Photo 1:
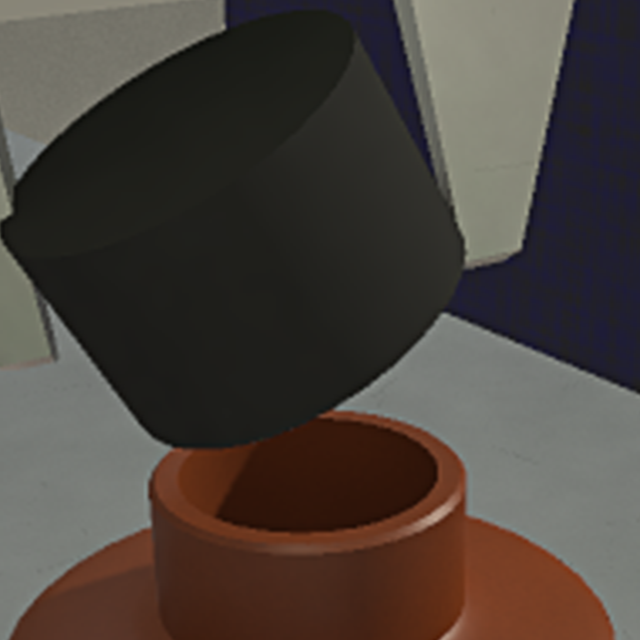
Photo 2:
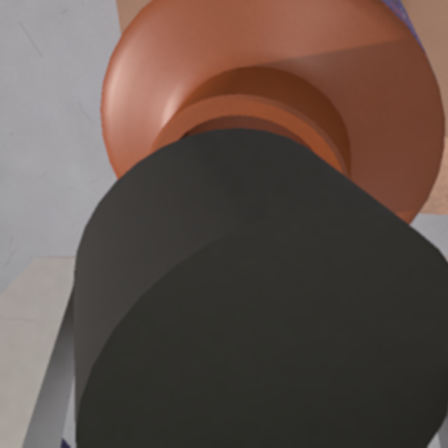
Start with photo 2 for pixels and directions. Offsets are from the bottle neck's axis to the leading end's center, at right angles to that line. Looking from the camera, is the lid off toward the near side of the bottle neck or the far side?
Far side

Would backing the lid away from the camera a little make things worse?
Yes

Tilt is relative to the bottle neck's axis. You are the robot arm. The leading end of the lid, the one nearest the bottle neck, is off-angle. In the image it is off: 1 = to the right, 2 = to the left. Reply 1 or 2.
2

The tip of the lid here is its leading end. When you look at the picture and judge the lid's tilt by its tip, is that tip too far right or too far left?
The tip is too far left.

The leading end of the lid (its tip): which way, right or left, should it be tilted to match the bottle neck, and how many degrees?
Right, 25°

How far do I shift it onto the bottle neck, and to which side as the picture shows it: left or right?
1 mm to the left

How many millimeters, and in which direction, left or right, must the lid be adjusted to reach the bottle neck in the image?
1 mm, left

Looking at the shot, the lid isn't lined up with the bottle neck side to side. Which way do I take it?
Left

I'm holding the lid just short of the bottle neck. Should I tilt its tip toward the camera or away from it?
Toward the camera.

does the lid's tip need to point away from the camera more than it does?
no
